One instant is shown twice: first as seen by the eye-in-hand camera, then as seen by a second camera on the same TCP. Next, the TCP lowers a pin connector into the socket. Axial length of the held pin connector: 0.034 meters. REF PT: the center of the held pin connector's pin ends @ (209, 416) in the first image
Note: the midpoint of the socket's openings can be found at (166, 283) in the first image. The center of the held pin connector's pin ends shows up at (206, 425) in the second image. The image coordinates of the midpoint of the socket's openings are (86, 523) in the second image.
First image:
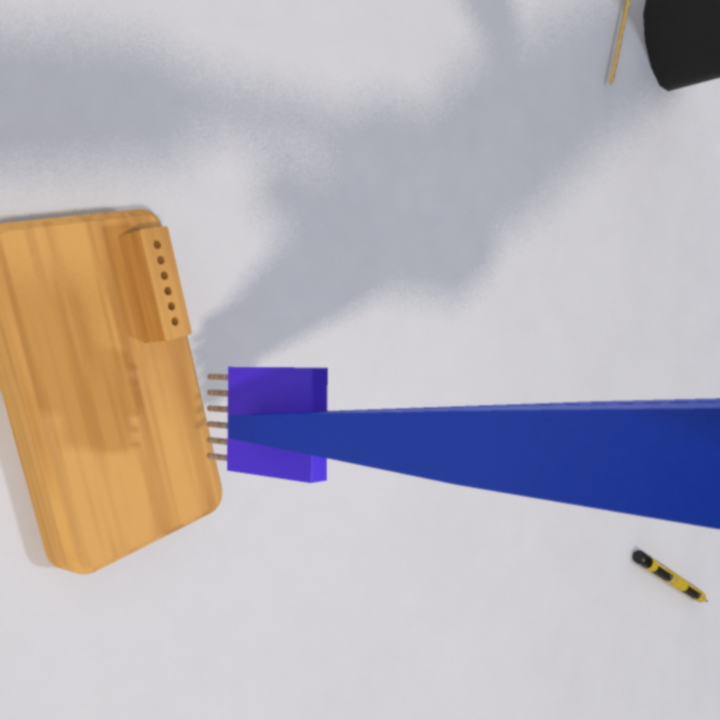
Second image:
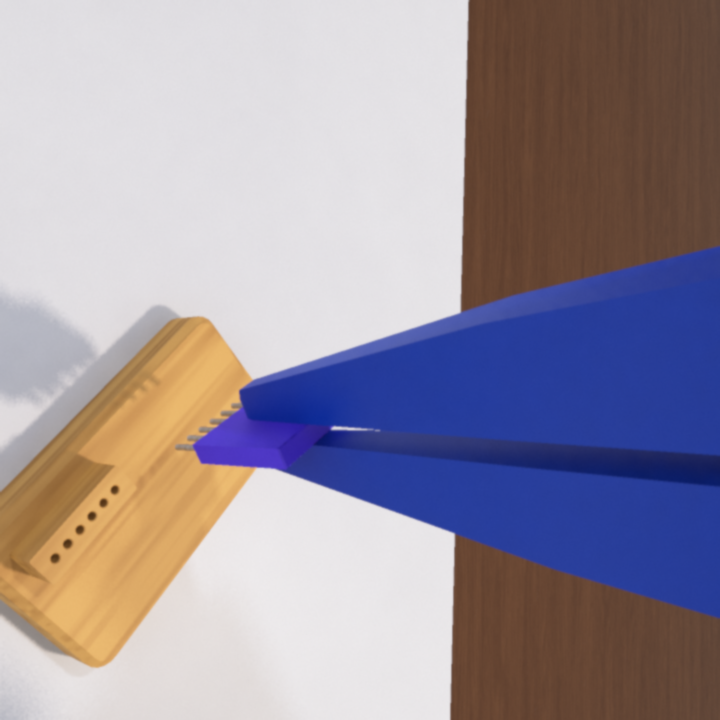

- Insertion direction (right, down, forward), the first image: [-0.75, 0.04, 0.66]
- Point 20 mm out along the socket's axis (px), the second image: (140, 537)

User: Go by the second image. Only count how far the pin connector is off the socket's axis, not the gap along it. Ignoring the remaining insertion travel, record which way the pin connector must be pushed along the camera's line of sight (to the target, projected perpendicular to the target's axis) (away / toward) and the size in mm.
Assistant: Toward, 19.1 mm

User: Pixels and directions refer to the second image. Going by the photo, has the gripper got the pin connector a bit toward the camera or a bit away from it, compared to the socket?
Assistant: A bit away from the camera, 19.1 mm.
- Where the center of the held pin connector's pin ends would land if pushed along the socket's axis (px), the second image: (185, 424)

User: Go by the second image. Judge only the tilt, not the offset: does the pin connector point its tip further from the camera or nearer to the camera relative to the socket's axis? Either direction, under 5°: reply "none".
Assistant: none
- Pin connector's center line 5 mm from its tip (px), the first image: (223, 417)

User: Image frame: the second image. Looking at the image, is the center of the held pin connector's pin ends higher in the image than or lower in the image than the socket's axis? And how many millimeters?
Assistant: Higher, 23.7 mm

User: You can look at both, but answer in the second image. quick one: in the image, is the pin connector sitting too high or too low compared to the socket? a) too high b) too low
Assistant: a

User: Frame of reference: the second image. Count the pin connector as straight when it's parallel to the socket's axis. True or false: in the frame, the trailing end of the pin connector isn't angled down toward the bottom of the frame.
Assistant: True

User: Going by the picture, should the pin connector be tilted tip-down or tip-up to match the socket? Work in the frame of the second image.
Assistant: tip-up
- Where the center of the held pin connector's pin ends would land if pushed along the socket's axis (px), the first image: (188, 415)
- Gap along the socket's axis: 7.8 mm

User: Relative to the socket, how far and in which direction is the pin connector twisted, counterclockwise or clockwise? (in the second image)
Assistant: It's twisted 15° clockwise.
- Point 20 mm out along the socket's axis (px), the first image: (222, 272)
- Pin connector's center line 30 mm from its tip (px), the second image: (303, 427)
